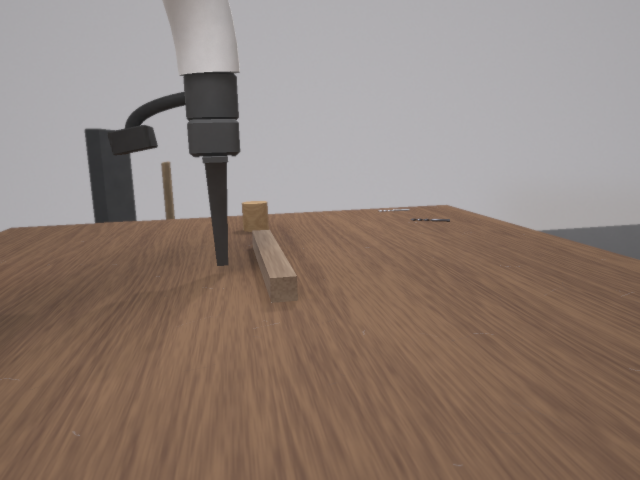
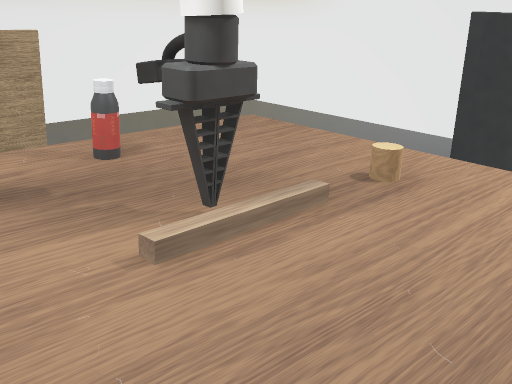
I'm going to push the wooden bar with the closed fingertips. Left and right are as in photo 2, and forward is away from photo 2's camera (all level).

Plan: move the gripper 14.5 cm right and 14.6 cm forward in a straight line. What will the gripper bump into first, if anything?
Nothing
